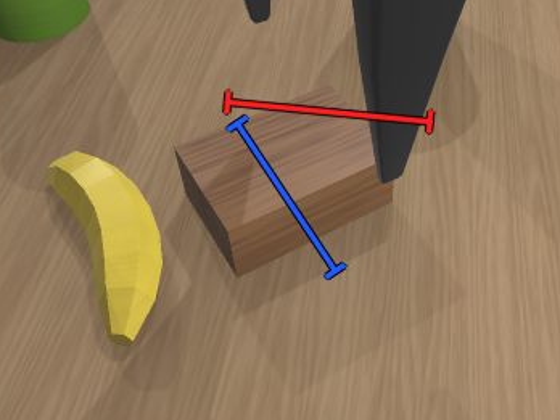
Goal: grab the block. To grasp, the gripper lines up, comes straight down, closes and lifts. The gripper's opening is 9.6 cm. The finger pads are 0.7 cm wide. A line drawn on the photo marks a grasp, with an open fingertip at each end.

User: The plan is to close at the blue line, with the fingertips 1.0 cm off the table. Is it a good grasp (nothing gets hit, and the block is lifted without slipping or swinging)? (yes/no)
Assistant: yes
